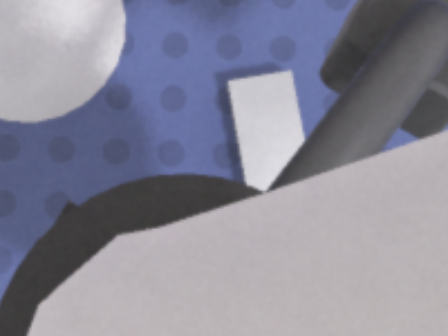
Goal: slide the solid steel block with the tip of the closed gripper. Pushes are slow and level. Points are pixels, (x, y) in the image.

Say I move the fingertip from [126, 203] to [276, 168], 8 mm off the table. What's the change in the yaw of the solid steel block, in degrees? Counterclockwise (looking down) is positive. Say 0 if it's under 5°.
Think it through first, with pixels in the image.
In the image, it goes mostly right.
The center of mass is at [269, 137].
The push's line passes below the center of mass.
Pushing right, below the center of mass, turns it counterclockwise.
Answer: 49
